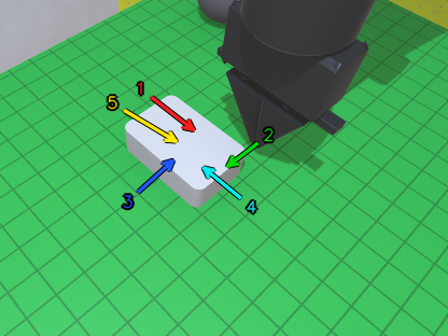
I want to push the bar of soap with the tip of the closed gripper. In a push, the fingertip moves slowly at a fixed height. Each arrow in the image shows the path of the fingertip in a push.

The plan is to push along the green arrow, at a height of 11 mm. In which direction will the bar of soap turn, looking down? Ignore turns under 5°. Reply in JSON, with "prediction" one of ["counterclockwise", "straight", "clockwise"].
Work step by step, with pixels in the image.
The push goes from [256, 143] to [228, 165].
In the image, it goes mostly left.
The center of mass is at [183, 148].
The push's line passes below the center of mass.
Pushing left, below the center of mass, turns it clockwise.
Answer: {"prediction": "clockwise"}
